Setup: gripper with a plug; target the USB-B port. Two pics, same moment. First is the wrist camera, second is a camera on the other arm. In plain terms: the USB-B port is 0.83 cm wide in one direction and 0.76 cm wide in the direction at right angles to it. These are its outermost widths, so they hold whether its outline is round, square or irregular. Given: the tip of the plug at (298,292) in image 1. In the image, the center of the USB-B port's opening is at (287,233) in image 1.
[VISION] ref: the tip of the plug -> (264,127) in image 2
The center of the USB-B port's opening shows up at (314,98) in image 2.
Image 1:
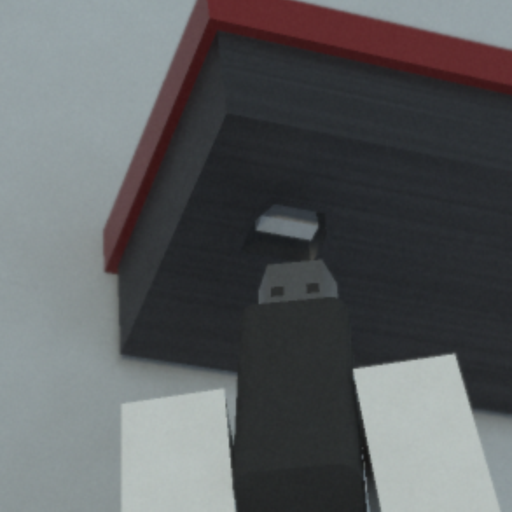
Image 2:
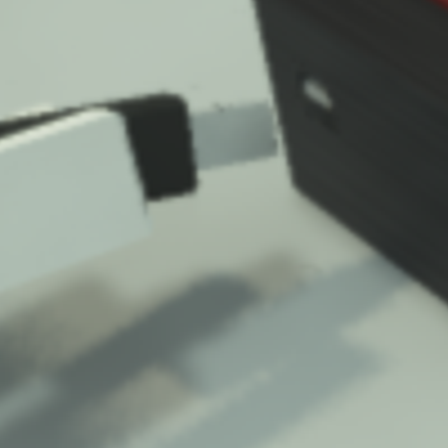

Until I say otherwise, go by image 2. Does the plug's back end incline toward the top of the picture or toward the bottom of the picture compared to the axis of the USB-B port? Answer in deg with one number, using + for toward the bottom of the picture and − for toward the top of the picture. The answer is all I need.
-18

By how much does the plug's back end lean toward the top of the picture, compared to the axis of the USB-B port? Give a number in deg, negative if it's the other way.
+18

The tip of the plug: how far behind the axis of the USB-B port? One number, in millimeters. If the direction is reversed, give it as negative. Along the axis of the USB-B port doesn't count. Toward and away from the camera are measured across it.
-0.2

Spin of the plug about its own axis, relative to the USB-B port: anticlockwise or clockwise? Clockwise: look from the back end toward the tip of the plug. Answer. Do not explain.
Anticlockwise

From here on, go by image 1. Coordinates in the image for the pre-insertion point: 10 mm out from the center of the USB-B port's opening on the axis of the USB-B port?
(298,303)

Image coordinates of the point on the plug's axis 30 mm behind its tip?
(301,475)

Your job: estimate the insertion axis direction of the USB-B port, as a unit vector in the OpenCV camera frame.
[-0.11, -0.61, 0.79]

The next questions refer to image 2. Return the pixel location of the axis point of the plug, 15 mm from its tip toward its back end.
(160,145)

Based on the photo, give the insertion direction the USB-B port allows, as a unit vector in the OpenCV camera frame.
[0.73, -0.46, 0.50]

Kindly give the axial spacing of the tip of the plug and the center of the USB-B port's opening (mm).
8.5 mm

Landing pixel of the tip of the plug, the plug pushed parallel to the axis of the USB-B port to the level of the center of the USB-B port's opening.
(314,98)

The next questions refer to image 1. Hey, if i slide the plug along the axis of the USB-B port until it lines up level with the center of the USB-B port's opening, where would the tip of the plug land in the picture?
(289,232)

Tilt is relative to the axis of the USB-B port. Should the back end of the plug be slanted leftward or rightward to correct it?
It should be slanted rightward.

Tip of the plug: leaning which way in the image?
Right
